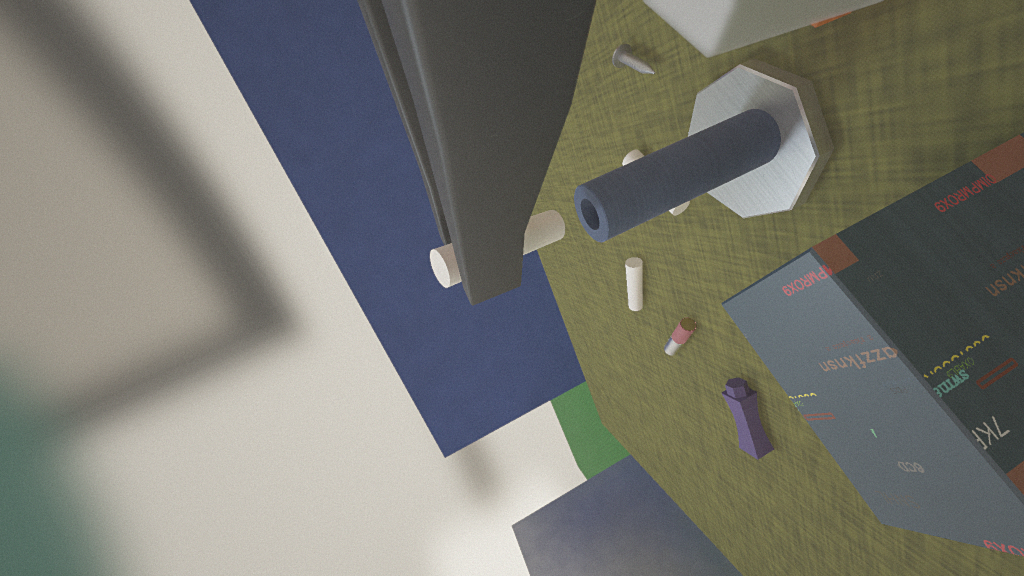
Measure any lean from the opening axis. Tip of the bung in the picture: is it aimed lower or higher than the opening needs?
lower

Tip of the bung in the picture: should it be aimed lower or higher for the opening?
higher

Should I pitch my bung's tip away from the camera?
No.

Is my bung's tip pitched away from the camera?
Yes.

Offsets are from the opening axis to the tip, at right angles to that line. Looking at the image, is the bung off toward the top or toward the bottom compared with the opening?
It's off toward the top of the image.

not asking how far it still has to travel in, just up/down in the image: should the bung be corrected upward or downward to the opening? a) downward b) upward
a

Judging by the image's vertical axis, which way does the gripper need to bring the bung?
Down
